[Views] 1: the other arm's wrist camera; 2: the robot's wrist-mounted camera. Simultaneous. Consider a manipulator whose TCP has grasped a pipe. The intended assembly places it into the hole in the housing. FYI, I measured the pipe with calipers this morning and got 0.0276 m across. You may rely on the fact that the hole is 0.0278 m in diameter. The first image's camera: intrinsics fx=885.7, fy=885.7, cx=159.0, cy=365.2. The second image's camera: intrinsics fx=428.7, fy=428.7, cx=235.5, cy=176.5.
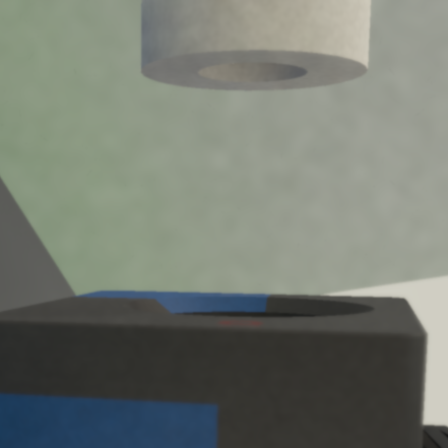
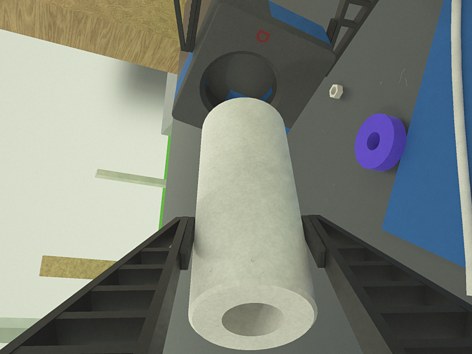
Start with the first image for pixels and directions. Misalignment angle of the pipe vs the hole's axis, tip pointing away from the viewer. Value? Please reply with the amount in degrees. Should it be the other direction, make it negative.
0
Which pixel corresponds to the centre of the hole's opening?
[247, 305]
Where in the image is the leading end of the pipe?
[252, 72]
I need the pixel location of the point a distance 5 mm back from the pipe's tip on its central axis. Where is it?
[253, 30]
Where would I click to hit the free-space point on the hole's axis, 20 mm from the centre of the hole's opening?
[250, 145]
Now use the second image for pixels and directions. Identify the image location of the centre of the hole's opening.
[241, 90]
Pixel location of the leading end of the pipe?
[243, 133]
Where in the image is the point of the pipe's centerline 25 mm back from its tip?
[246, 184]
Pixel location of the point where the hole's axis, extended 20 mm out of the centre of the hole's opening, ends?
[242, 119]
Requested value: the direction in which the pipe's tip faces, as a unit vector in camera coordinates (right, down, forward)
[-0.02, -0.66, 0.75]
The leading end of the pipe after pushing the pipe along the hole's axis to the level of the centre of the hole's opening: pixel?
[241, 90]
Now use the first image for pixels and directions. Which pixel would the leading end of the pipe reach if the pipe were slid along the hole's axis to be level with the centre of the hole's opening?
[247, 305]
